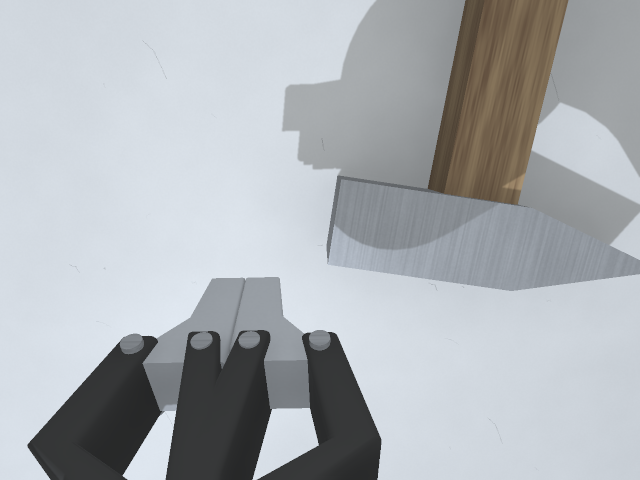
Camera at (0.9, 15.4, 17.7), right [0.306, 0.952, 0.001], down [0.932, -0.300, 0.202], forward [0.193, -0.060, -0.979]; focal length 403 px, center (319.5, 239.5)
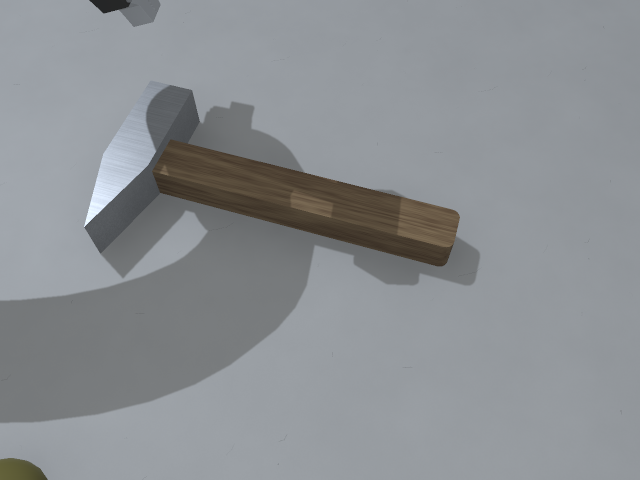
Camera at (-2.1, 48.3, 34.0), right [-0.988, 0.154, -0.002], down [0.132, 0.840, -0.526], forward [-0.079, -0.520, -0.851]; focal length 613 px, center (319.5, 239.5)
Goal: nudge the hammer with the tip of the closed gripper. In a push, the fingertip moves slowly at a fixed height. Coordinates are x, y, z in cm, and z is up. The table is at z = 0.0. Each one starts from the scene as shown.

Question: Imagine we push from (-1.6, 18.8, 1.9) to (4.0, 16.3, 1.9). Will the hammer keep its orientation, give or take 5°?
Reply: No.

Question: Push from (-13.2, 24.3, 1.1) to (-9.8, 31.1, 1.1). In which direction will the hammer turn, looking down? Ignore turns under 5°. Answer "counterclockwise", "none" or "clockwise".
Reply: clockwise

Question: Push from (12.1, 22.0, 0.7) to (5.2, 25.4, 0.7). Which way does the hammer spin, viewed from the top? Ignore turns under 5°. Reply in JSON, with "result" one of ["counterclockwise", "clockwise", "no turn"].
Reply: {"result": "counterclockwise"}

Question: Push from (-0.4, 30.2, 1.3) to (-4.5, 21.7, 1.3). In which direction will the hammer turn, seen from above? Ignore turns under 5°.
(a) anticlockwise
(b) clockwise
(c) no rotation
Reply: a

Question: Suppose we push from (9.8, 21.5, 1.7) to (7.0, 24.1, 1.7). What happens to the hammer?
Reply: It slides, and turns counterclockwise by about 20° (seen from above).
